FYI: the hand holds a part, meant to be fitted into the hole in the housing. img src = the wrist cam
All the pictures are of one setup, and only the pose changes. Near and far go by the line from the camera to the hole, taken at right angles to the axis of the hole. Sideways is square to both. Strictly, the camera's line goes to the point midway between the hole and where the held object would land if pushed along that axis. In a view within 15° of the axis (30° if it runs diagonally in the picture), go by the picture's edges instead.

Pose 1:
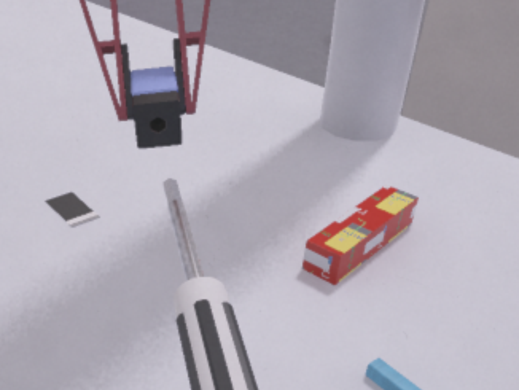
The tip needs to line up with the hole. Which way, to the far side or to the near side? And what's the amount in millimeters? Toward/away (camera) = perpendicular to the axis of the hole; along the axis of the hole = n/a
4.5 mm to the near side

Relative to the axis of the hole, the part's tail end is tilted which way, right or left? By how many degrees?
5 deg right

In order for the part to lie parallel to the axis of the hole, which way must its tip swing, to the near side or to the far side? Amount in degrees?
1 deg to the far side

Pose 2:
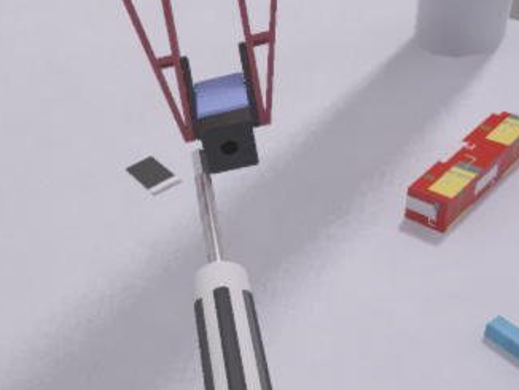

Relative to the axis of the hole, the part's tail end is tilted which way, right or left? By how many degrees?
2 deg right

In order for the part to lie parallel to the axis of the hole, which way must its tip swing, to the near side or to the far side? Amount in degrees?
1 deg to the far side

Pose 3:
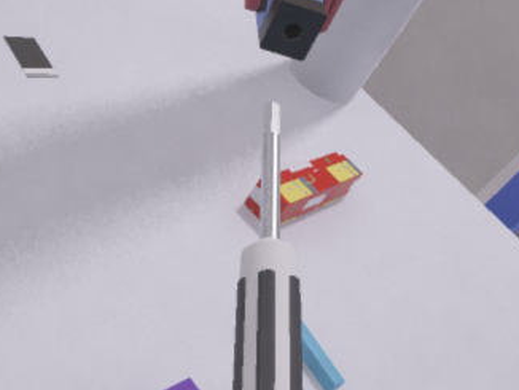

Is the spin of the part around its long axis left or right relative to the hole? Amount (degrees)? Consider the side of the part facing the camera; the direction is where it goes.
22 deg left

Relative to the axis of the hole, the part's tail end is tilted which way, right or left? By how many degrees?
6 deg left

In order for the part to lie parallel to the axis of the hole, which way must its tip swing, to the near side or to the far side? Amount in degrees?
4 deg to the far side

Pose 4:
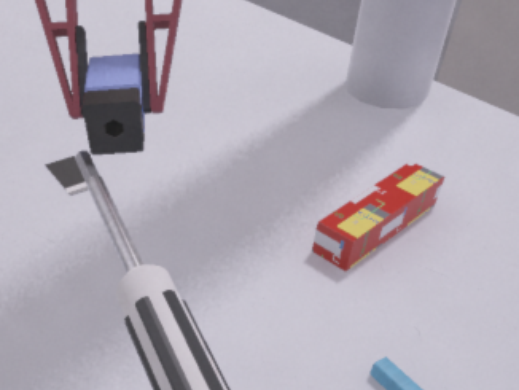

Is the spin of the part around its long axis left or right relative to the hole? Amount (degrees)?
18 deg left

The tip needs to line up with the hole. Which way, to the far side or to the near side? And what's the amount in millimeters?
7.4 mm to the near side

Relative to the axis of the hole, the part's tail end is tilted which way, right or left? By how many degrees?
21 deg right

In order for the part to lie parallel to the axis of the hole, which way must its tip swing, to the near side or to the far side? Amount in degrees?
1 deg to the far side

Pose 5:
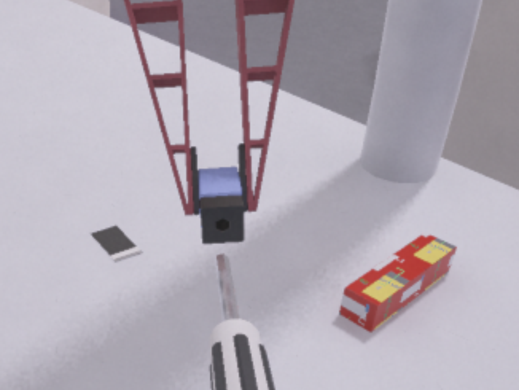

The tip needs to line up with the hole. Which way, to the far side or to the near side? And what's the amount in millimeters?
3.2 mm to the far side

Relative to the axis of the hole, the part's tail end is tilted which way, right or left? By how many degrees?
1 deg right

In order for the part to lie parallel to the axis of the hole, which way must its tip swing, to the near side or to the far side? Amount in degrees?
14 deg to the near side

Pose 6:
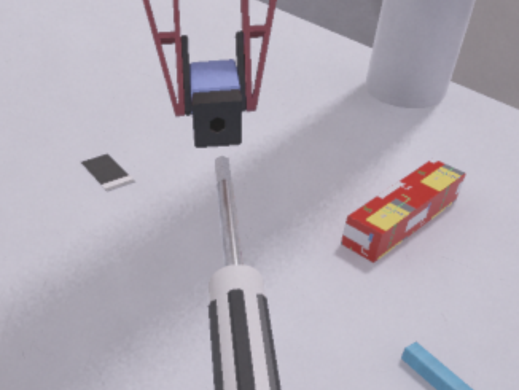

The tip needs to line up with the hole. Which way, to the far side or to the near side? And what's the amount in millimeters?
0.0 mm

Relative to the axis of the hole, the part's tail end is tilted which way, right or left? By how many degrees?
0 deg

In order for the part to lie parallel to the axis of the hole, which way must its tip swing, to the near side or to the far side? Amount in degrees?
0 deg

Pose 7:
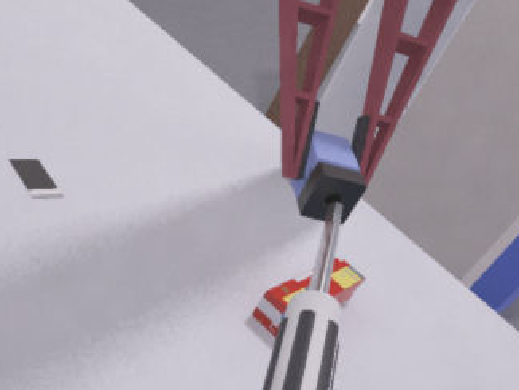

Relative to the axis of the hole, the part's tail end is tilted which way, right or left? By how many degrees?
15 deg left

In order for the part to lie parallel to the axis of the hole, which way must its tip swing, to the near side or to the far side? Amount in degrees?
13 deg to the near side

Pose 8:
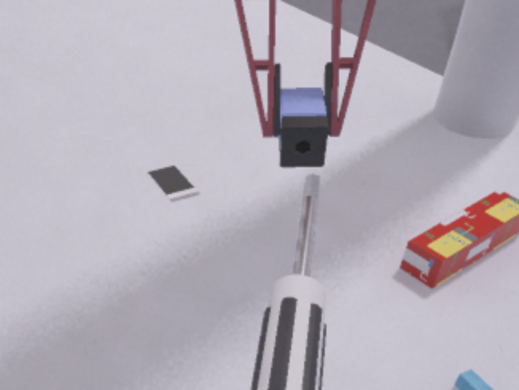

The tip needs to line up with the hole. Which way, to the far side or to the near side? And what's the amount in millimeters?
8.6 mm to the far side

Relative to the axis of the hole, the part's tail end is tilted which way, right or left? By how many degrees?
7 deg left

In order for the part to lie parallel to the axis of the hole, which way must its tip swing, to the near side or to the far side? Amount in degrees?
3 deg to the near side
